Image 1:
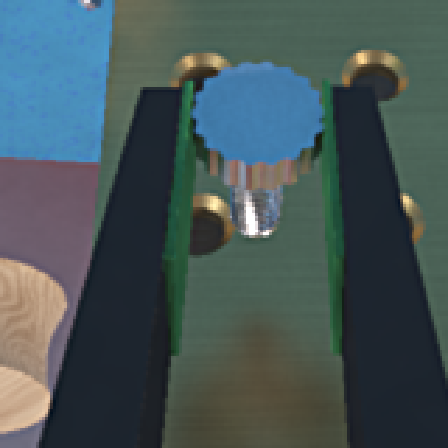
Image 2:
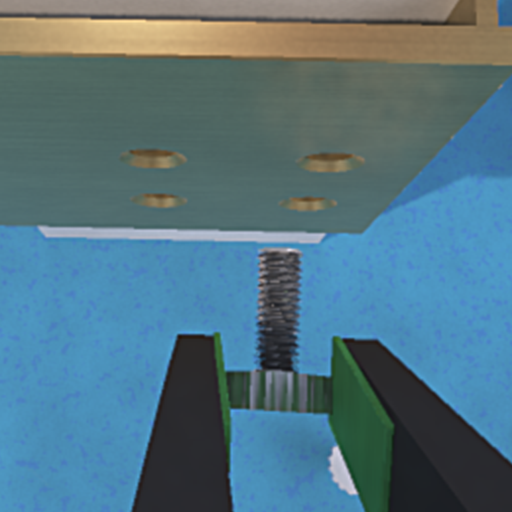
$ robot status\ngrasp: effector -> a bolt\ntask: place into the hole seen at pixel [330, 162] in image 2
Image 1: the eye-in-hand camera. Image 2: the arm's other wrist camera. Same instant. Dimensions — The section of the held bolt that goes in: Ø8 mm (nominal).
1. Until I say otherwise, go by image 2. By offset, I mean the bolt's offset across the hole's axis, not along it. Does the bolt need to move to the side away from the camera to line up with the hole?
Yes

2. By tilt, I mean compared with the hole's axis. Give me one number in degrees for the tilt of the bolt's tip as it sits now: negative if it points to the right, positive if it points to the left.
-2°

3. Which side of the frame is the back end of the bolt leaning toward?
Left

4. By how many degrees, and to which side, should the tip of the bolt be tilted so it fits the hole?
2° to the left

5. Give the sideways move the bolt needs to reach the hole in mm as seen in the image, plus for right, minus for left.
+8.8 mm

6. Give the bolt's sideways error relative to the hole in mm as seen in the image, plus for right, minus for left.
-8.8 mm
